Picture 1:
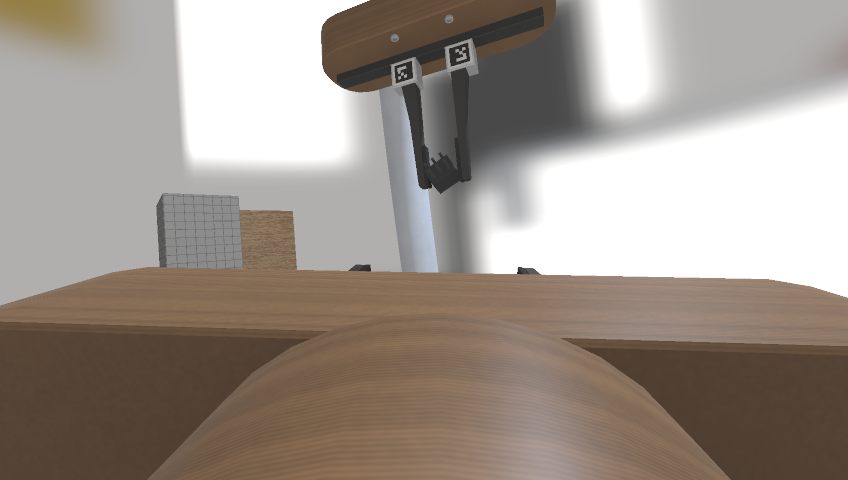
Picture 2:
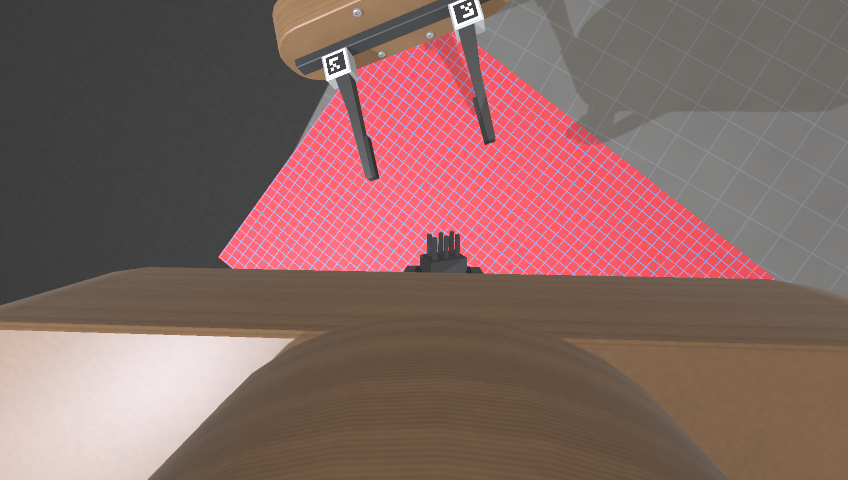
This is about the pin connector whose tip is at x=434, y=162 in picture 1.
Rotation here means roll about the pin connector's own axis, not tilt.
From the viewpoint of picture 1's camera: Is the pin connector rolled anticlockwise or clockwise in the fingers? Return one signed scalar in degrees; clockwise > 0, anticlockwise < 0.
-26
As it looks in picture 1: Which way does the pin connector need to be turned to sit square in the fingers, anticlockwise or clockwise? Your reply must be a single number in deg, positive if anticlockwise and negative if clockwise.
-26
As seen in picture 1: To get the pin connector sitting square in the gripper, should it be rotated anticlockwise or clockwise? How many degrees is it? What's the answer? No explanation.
clockwise, 26 degrees
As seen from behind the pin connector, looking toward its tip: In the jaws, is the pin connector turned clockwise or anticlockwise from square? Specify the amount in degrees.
clockwise, 26 degrees
